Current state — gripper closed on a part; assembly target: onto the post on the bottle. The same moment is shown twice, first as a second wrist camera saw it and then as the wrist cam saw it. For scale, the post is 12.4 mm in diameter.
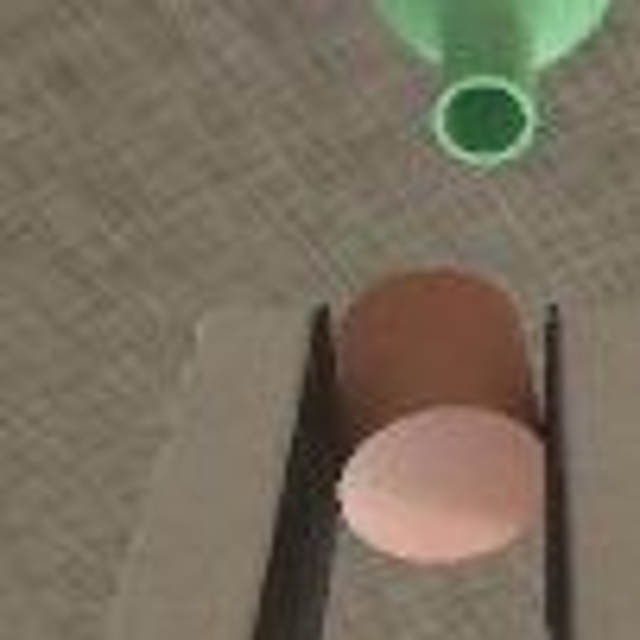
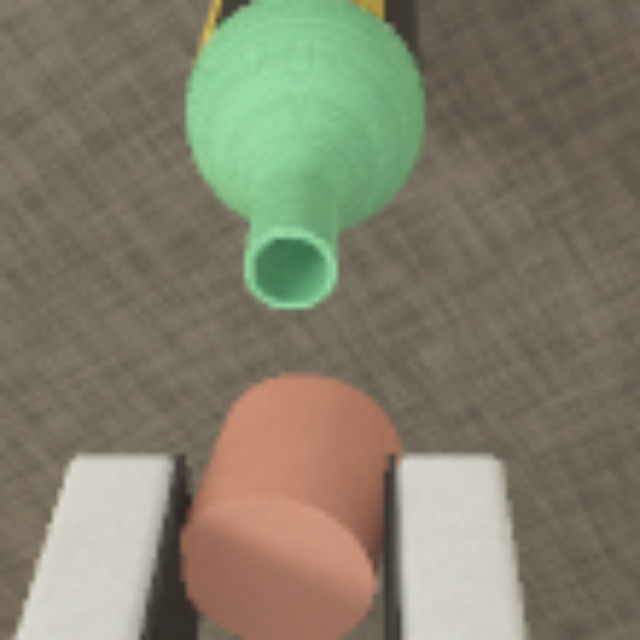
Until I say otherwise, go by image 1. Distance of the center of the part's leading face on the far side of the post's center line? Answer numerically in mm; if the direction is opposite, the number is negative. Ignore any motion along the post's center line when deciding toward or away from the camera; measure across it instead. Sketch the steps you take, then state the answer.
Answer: Image 1: leading end at [428, 342], post at [483, 121]
Image 2: leading end at [312, 446], post at [290, 271]
Let g be the gap along the axis, d the offset away from image 1's camera, and s the offset to the right in image 1
s ≈ -4.3 mm
In image 1 it looks 22.1 mm out along the axis: 0.52 g + 0.86 d + 0.02 s = 22.1
In image 2 it looks 18.1 mm out along the axis: 0.5 g - 0.87 d + 0.03 s = 18.1
Solving: g = 39.6 mm, d = 1.8 mm
Answer: 1.8
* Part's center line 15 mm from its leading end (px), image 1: [443, 450]
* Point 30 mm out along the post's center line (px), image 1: [475, 269]
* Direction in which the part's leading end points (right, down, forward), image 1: [-0.14, -0.56, 0.81]
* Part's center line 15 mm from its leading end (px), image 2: [284, 541]
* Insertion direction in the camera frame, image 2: [0.00, -0.56, 0.83]
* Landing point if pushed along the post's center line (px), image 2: [323, 260]
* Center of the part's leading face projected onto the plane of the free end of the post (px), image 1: [447, 132]
